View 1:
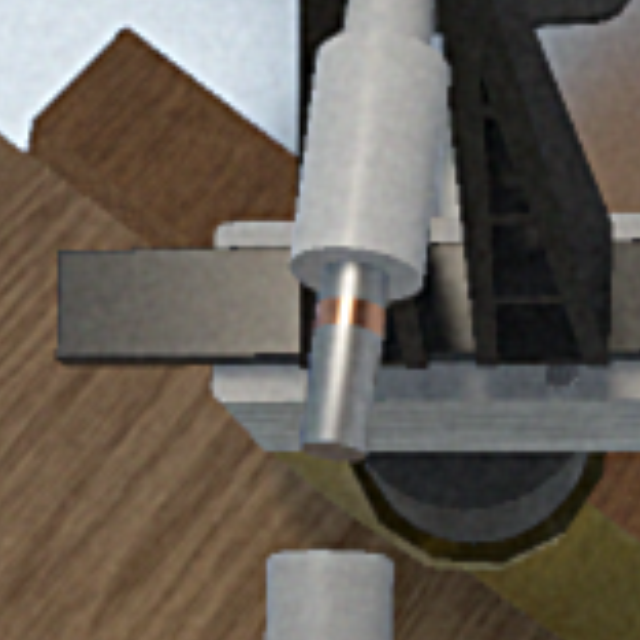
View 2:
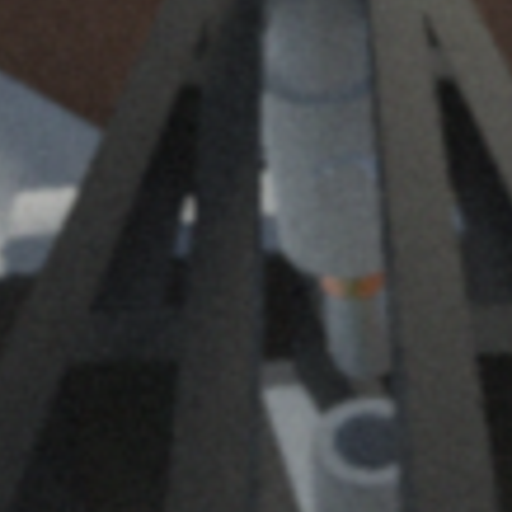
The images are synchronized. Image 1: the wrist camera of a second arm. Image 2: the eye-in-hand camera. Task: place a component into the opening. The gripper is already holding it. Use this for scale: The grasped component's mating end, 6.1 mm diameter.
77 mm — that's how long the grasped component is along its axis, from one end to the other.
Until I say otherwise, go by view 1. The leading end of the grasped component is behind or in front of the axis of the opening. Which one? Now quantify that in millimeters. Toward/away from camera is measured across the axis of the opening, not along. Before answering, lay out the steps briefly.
View 1: tip at (332, 452), opening at (330, 557)
View 2: tip at (366, 352), opening at (370, 440)
Let g be the gap along the axis, d the offset away from view 1's camera, and s the offset to the right in view 1
s ≈ 0.0 mm
In view 1 it looks 9.1 mm out along the axis: 0.99 g - 0.11 d = 9.1
In view 2 it looks 7.7 mm out along the axis: 0.7 g - 0.71 d - 0.13 s = 7.7
Solving: g = 9.0 mm, d = -2.0 mm
Final answer: 2.0 mm in front
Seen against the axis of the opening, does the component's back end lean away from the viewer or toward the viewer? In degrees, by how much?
5° away
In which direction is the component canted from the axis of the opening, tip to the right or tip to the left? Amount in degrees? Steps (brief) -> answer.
Tip at (332, 452)
30 mm back along its center line: (376, 119)
If it were straight, that would be at (341, 102)
The difference has a component of 36.1 px to the right
At about 11.42 px/mm, that's 36.1 / 11.42 = 3.2 mm
Its back end leans asin(3.2 / 30) = 6° that way, so its tip points to the left
Final answer: 6° left
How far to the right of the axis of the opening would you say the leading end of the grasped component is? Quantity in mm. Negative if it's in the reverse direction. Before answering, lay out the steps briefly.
Tip at (332, 452), opening at (330, 557)
Gap along the axis ≈ 9.0 mm
Pushed straight in, it lands at (330, 555)
Its miss has a component of 0.2 px to the left
Scale that way ≈ 11.28 px/mm
Offset = 0.2 / 11.28 = 0.0 mm
Final answer: 0.0
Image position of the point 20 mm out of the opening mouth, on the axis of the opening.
(335, 330)
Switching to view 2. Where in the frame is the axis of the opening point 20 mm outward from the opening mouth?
(370, 272)
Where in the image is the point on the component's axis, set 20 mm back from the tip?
(344, 192)
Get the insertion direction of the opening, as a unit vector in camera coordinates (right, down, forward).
[0.03, 0.86, 0.51]
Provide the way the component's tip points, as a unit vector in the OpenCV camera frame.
[0.13, 0.80, 0.59]
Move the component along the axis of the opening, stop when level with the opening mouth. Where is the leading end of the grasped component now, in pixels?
(367, 425)
